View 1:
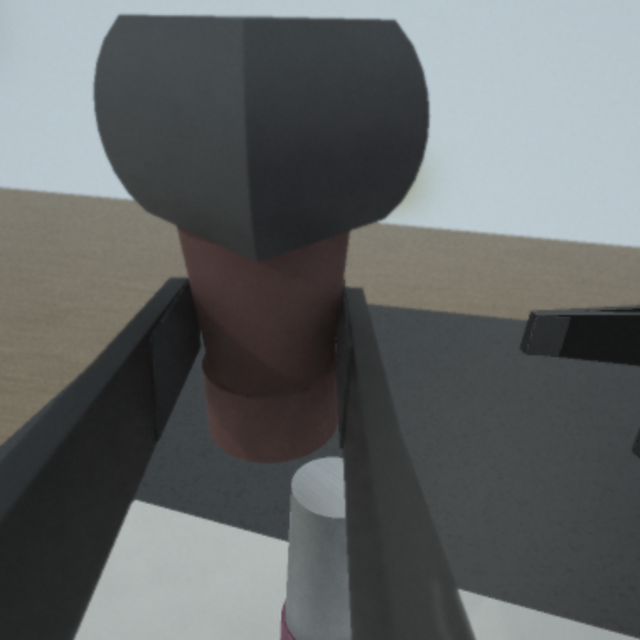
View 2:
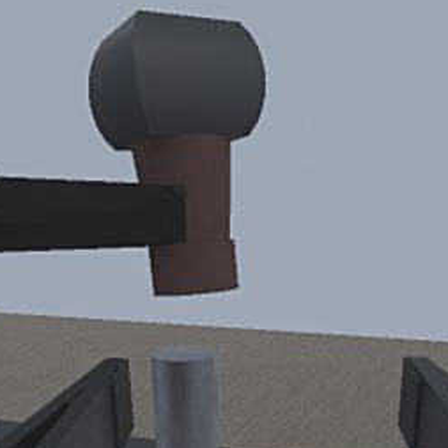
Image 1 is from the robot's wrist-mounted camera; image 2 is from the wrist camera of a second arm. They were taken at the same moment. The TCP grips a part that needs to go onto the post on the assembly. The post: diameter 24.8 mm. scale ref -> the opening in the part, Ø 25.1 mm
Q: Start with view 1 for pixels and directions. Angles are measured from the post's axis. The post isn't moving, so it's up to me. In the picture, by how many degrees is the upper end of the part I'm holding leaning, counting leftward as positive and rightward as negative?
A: 3.3°
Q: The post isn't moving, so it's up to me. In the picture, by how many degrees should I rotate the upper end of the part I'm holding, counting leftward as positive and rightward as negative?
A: -3.3°
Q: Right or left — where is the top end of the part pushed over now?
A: It is pushed over to the left.
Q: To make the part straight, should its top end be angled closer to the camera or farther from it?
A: It should be angled farther from the camera.
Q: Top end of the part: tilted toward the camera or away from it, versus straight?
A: Toward
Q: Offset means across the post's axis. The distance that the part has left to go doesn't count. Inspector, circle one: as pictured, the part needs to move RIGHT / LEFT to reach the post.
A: Right
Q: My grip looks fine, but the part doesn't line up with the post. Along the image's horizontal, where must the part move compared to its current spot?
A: To the right of it.
